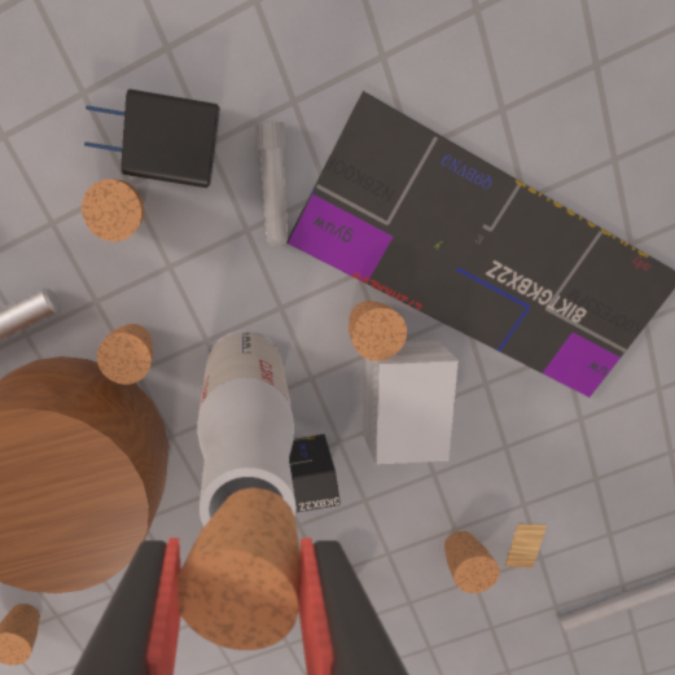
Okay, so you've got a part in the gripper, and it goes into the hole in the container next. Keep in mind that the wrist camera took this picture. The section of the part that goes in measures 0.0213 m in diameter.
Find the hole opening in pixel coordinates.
(247, 510)
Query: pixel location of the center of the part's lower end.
(257, 520)
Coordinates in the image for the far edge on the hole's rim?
(248, 542)
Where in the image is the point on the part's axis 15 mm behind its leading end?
(245, 564)
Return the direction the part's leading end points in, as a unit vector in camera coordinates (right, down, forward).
[0.18, -0.40, 0.90]
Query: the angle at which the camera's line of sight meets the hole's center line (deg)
33
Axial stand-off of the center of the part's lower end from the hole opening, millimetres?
35.2 mm
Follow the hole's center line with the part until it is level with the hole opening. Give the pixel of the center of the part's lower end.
(254, 446)
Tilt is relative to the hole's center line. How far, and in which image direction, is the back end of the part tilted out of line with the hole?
11° to the left
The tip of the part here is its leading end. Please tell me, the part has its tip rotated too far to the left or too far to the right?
Too far to the right.
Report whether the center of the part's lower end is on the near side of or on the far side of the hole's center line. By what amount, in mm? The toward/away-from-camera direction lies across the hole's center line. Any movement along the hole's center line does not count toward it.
20.1 mm to the near side
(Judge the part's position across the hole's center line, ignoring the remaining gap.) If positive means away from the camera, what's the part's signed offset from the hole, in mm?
-20.1 mm
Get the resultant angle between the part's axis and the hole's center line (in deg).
11
